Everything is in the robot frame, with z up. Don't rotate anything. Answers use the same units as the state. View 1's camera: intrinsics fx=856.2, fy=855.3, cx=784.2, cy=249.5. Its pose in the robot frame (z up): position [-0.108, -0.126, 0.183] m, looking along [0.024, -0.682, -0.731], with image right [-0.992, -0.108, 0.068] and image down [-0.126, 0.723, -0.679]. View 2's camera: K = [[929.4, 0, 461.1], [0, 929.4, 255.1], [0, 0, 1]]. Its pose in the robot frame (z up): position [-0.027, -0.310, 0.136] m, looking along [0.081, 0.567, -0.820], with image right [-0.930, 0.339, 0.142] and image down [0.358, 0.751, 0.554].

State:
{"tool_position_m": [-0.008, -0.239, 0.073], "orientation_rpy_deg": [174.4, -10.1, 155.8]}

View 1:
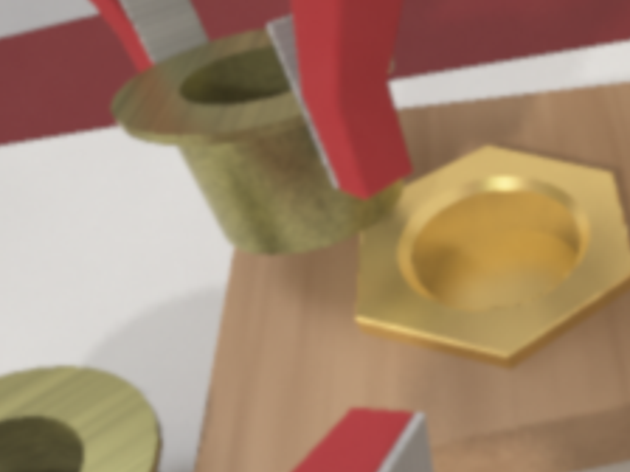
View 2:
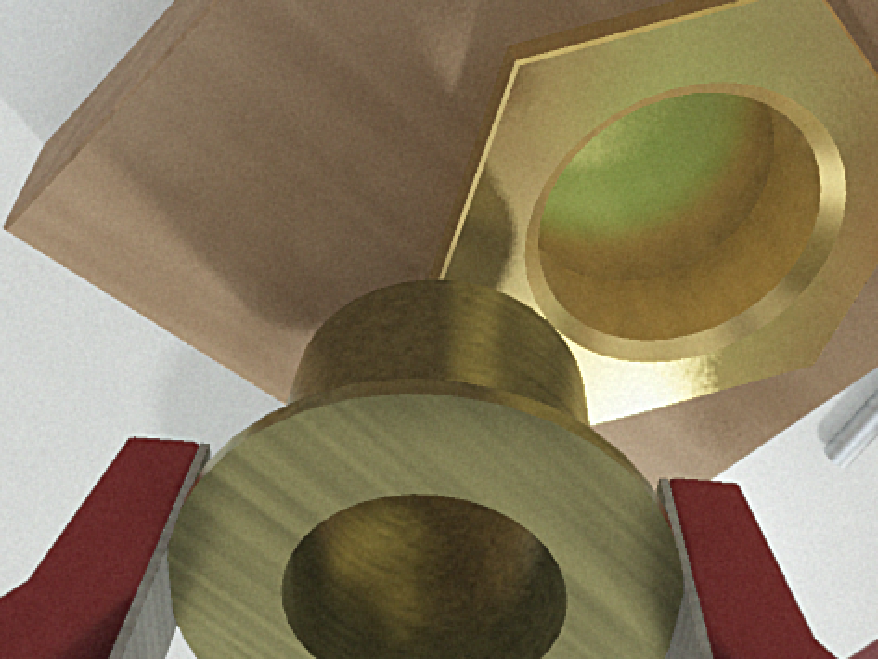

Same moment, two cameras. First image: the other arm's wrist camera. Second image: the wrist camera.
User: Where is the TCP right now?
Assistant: [-0.008, -0.239, 0.073]
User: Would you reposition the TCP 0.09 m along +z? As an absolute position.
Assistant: [-0.008, -0.239, 0.163]
